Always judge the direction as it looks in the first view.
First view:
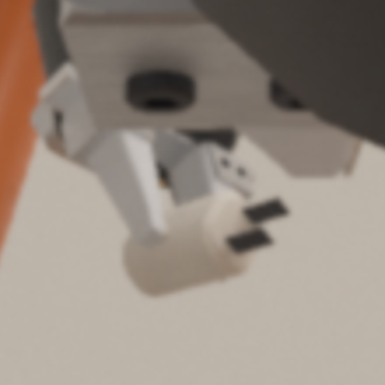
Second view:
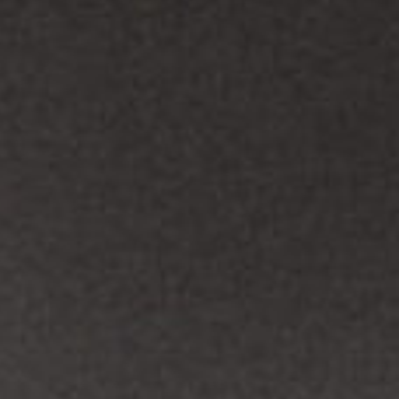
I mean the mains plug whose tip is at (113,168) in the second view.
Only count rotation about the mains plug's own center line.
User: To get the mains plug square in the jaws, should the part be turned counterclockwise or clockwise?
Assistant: Counterclockwise

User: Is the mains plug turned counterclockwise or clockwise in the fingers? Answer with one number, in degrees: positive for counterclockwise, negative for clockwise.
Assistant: -26

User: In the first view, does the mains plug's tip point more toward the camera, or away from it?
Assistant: Toward
